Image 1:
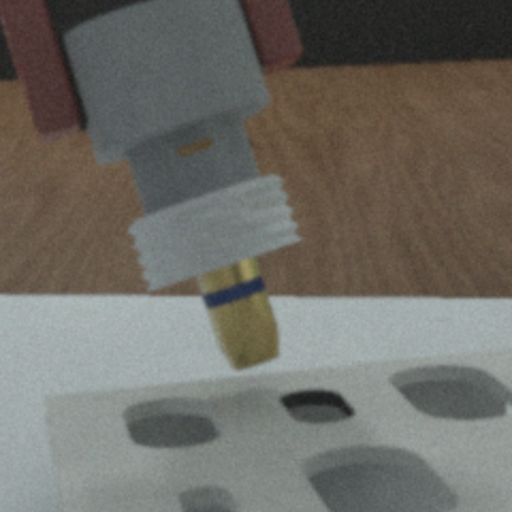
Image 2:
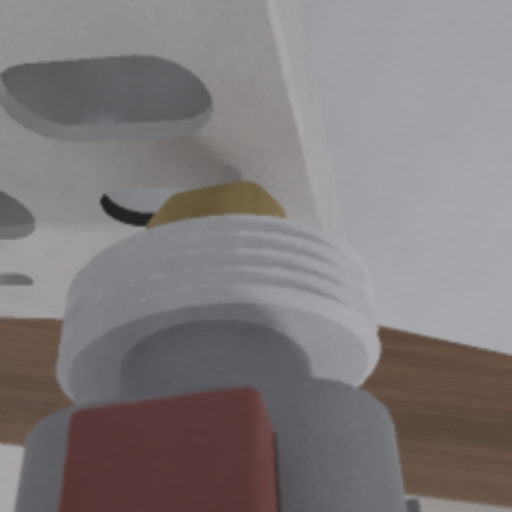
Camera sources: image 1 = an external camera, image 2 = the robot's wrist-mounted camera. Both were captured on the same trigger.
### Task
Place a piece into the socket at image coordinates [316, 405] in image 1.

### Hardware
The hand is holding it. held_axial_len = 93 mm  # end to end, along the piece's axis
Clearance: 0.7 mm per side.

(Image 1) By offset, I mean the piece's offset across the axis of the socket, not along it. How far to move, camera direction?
14.7 mm toward the camera.
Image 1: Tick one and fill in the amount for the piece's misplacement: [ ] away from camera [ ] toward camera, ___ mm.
Away from camera, 14.7 mm
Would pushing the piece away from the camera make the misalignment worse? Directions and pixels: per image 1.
Yes
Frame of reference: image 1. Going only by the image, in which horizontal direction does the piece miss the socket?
Leftward
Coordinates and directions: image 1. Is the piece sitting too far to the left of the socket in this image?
Yes
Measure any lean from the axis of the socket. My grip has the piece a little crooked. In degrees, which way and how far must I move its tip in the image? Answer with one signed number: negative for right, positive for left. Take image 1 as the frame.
16°
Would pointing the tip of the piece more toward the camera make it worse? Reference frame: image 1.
Yes
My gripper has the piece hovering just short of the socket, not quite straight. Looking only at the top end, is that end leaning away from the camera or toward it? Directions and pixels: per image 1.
Away from the camera.
